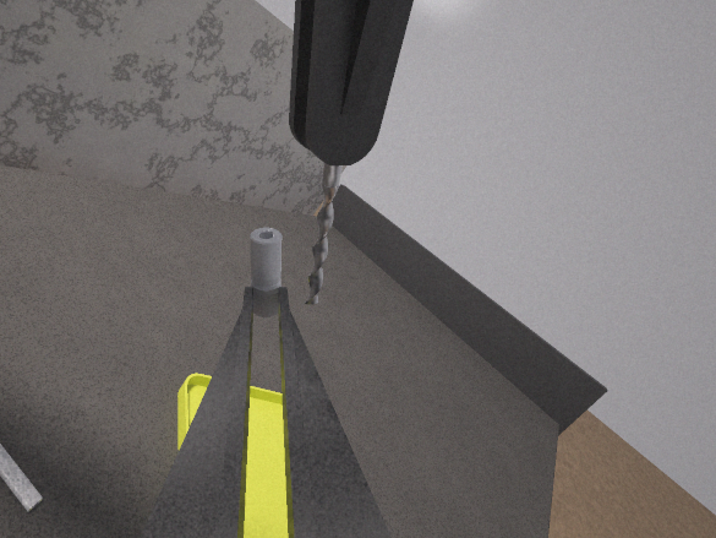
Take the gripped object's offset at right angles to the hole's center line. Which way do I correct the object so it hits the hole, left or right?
left

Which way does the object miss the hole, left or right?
right

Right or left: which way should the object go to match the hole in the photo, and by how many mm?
Left, 12 mm

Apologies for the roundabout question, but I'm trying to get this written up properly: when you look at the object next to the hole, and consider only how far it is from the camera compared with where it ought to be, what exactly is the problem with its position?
It's too close to the camera

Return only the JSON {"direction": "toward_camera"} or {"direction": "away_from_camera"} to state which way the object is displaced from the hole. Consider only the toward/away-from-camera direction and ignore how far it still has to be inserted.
{"direction": "toward_camera"}

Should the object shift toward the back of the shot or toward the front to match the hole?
Toward the back

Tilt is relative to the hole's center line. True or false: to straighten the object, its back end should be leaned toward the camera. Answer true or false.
false

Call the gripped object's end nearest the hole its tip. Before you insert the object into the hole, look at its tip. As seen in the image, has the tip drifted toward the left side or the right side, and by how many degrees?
The left side, 3 degrees

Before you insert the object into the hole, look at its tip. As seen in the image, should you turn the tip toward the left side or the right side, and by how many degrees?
The right side, 3 degrees
